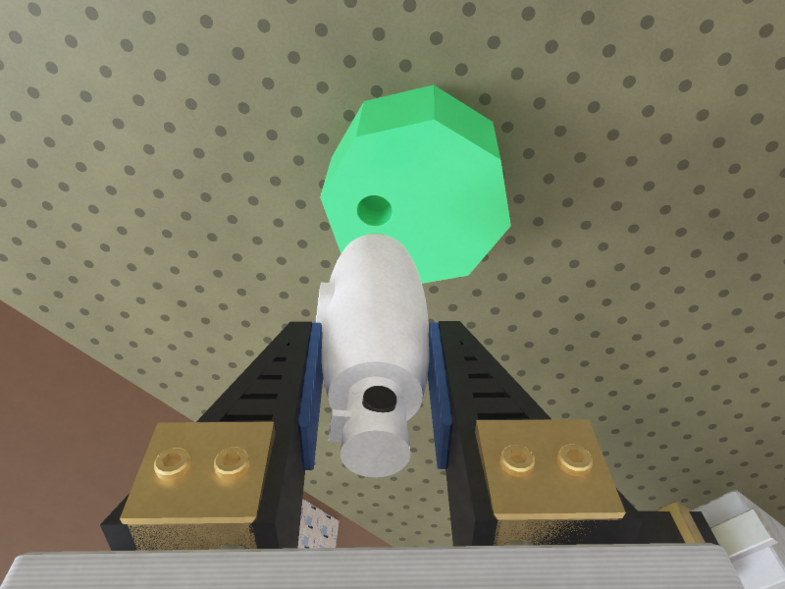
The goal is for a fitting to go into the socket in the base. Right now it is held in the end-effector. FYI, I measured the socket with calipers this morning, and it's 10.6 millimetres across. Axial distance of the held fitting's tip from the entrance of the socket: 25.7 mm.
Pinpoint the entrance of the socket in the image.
x=374, y=211
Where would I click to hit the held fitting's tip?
x=375, y=245
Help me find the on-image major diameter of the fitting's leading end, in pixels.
30 px
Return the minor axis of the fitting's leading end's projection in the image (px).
26 px
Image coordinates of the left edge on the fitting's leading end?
x=360, y=244
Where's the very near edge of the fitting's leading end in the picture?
x=377, y=232
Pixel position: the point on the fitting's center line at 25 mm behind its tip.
x=375, y=301
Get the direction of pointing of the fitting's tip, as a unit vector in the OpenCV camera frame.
[-0.02, -0.57, 0.82]
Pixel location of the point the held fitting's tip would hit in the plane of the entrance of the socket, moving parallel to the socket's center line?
x=381, y=197
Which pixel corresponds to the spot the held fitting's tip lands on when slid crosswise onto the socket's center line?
x=367, y=260
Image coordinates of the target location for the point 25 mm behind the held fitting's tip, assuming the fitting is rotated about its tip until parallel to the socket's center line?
x=367, y=306
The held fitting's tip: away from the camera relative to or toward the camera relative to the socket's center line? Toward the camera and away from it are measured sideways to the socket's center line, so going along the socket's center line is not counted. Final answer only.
Toward
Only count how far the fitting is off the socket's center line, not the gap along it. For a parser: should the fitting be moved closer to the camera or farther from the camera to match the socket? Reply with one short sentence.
It should be moved farther from the camera.
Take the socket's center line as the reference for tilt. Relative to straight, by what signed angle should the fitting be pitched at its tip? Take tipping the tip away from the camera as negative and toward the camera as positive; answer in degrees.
+3.9°
